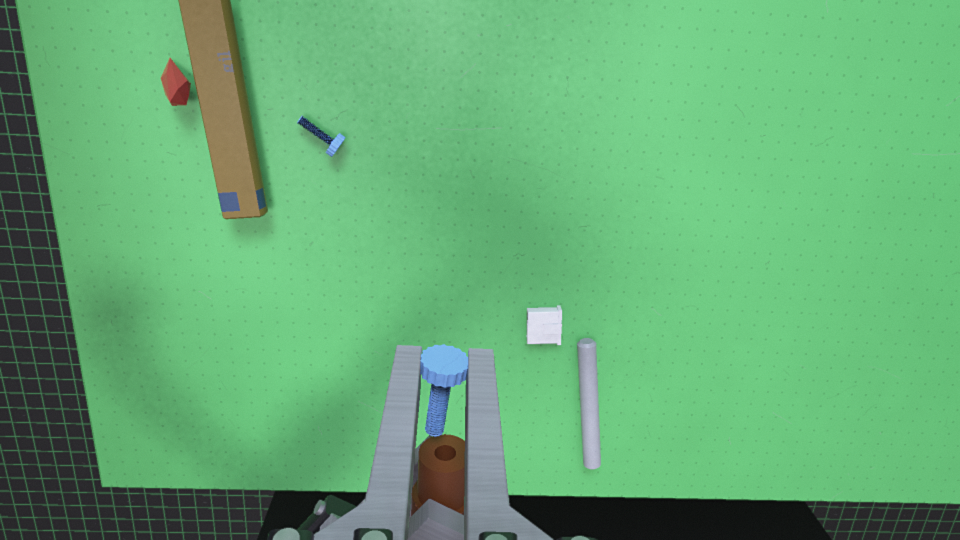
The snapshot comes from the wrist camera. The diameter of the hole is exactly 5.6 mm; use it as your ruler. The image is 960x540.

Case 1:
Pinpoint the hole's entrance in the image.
(445,452)
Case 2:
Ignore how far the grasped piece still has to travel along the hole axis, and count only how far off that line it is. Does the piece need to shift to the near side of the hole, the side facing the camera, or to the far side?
near
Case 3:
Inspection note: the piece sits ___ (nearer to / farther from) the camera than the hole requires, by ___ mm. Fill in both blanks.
Farther from, 4.2 mm
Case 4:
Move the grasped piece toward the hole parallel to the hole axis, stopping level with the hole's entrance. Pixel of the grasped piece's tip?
(433,440)
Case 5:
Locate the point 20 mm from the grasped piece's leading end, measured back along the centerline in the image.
(443,368)
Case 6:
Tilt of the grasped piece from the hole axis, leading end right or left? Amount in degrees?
Left, 4.7°
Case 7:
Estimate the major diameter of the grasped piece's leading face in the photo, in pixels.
19 px
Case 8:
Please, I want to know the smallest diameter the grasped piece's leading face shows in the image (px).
13 px
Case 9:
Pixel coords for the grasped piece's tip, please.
(434,430)
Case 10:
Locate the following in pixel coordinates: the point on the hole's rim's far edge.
(445,445)
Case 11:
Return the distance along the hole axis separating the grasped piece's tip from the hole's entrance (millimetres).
3.7 mm
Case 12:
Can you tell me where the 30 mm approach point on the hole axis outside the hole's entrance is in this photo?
(450,357)
